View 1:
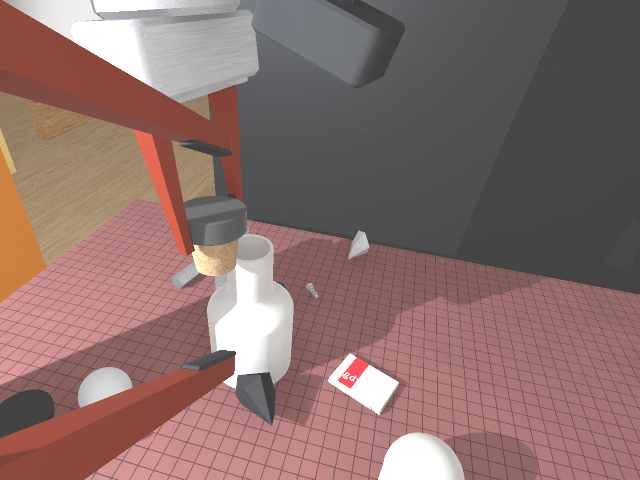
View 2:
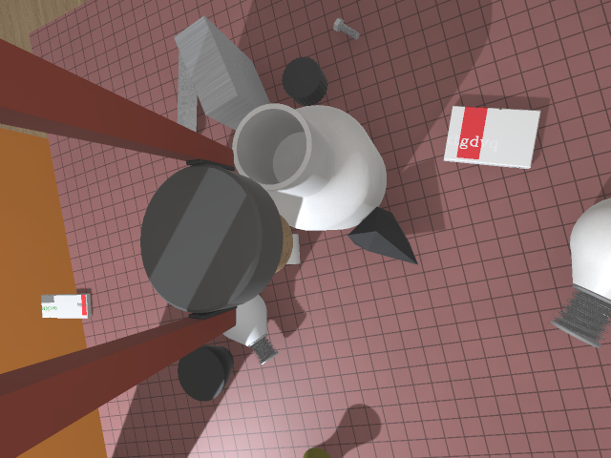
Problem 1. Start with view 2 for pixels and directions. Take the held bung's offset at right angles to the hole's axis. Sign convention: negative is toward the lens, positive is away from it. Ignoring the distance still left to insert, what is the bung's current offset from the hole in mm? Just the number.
-9.4
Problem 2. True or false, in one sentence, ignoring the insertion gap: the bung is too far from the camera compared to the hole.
False, it is not too far from the camera.
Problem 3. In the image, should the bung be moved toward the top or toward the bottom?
Top
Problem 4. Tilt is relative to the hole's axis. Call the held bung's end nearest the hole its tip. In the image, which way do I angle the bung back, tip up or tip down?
Tip up
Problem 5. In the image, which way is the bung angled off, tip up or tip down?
Tip down
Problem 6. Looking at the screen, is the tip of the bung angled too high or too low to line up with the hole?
Too low
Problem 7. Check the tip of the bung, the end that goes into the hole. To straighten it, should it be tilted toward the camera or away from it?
Away from it
